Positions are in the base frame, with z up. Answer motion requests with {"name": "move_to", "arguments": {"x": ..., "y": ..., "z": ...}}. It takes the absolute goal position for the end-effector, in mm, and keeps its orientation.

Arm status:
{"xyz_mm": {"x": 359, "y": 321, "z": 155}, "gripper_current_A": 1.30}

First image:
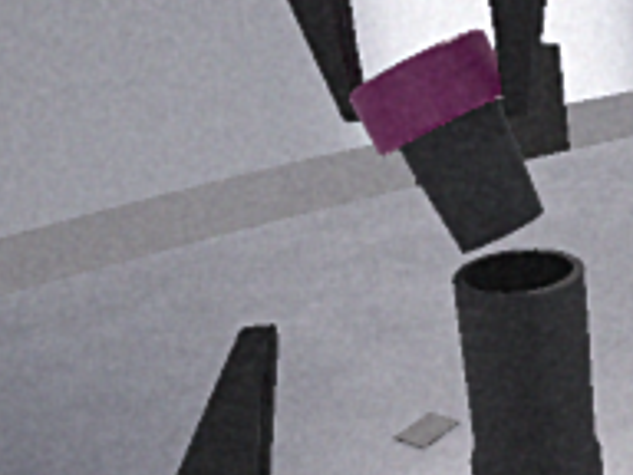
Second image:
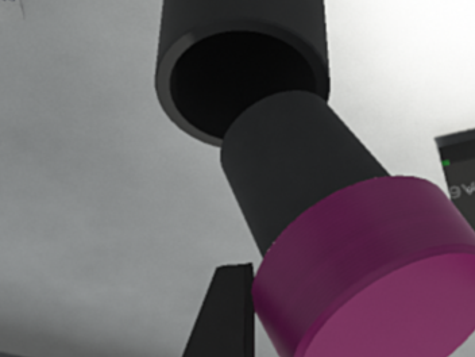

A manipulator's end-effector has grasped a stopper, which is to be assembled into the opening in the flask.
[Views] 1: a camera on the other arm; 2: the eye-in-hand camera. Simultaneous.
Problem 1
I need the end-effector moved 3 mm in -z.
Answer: {"name": "move_to", "arguments": {"x": 359, "y": 321, "z": 152}}
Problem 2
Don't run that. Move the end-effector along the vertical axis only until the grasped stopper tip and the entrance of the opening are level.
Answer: {"name": "move_to", "arguments": {"x": 359, "y": 321, "z": 147}}
